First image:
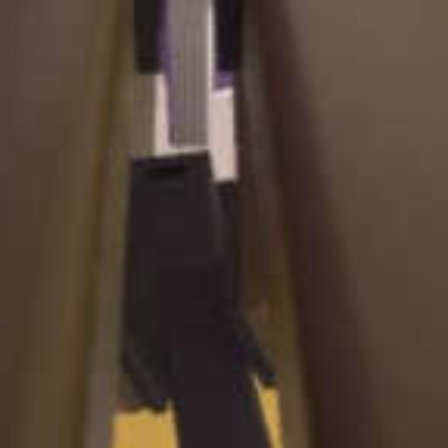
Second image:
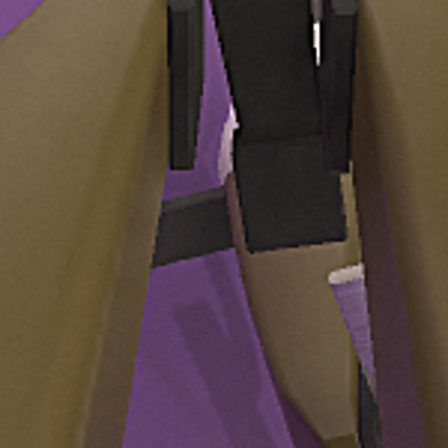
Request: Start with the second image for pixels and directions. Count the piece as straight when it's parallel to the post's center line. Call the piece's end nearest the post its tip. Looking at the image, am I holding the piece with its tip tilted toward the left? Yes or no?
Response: Yes
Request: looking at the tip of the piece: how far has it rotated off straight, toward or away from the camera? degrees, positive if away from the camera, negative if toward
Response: -13.8°
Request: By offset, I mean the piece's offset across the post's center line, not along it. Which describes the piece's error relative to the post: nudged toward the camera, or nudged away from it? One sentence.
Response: It's nudged toward the camera.
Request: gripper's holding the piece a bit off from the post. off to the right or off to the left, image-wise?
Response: to the left
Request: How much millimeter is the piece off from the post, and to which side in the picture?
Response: 3.9 mm to the left
